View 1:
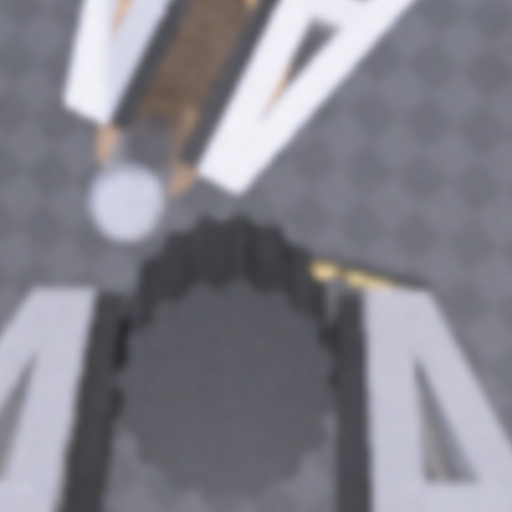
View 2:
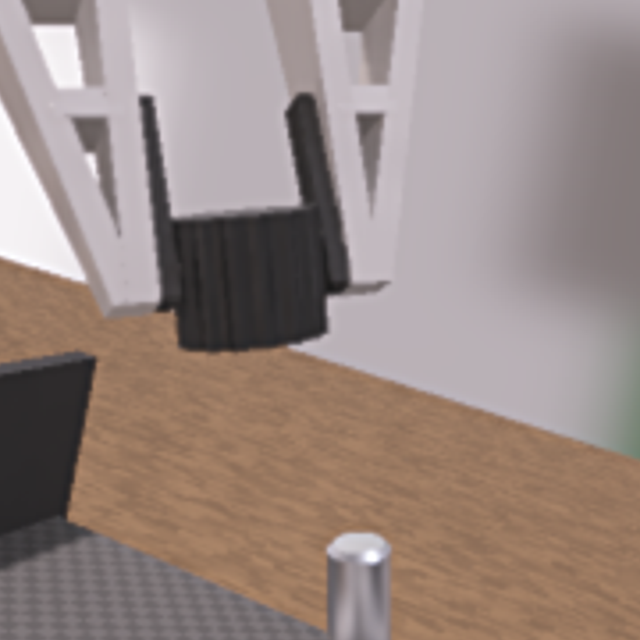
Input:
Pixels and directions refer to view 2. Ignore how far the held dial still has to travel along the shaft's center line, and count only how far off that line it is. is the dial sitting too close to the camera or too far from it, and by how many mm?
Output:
too close to the camera, 2.0 mm
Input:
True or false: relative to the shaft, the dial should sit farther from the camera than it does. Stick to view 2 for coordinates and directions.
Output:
True
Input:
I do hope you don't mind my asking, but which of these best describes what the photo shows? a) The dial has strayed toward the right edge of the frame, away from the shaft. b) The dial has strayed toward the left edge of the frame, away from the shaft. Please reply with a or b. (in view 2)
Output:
b
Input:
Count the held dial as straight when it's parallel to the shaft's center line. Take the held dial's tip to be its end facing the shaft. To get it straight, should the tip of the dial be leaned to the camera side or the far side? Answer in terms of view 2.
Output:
Lean it 4° to the far side.
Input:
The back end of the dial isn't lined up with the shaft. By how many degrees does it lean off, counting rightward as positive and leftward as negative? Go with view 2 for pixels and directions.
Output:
-4°
